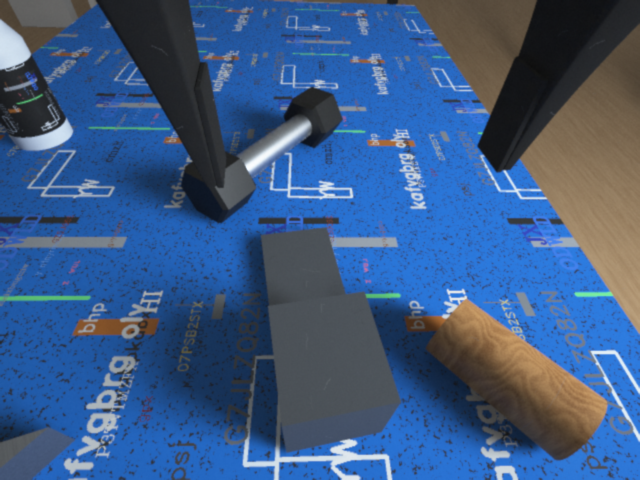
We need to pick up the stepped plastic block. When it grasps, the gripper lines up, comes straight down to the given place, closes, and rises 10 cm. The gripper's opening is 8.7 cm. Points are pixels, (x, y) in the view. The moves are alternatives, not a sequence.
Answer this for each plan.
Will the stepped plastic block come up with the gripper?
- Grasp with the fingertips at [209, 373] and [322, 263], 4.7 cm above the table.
No
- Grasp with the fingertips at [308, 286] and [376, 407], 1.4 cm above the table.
No
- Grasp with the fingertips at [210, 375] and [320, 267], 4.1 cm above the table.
No
